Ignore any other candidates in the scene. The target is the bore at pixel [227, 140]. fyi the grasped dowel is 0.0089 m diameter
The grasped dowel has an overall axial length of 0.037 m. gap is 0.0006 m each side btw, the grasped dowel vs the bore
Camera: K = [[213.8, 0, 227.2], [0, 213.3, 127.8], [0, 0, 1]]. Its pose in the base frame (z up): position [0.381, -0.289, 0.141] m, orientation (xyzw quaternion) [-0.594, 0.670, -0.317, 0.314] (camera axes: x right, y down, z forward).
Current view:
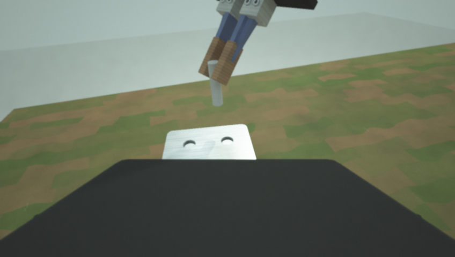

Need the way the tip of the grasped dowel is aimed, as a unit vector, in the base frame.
[-0.01, -0.03, -1.00]

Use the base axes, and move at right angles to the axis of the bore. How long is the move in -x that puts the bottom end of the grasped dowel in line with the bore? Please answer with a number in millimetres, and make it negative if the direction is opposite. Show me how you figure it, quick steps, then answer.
Move right ≈ 5.8 mm, along [-0.04, -1.00, 0.00]
Move away from the camera ≈ -21.4 mm, along [1.00, -0.04, 0.00]
x: 5.8 × -0.04 + -21.4 × 1.0 = -21.6 mm
Answer: 21.6

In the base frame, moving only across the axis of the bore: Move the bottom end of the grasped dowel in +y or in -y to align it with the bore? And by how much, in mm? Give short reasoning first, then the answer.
Move right ≈ 5.8 mm, along [-0.04, -1.00, 0.00]
Move away from the camera ≈ -21.4 mm, along [1.00, -0.04, 0.00]
y: 5.8 × -1.0 + -21.4 × -0.04 = -4.9 mm
Answer: -y, 4.9 mm

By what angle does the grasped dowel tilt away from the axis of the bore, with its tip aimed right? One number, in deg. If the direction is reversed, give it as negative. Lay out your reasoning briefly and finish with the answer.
Tip at (217, 103)
30 mm back along its center line: (214, 70)
If it were straight, that would be at (215, 70)
The difference has a component of 1.0 px left
At about 1.26 px/mm, that's 1.0 / 1.26 = 0.8 mm
Its upper end leans asin(0.8 / 30) = 2° that way, so its tip points right
Answer: 2

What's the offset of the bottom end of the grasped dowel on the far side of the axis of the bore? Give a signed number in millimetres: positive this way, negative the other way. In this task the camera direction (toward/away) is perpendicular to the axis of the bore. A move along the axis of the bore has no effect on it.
21.4

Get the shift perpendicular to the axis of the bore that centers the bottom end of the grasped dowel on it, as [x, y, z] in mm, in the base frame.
[-21.6, -4.9, 0.0]
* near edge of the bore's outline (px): (227, 144)
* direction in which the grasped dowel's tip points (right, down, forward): [0.07, 0.80, 0.59]
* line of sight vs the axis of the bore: 50°
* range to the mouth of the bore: 18.5 cm
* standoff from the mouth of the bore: 24.6 mm
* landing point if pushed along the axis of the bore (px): (219, 126)
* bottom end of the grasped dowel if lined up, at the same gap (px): (225, 116)
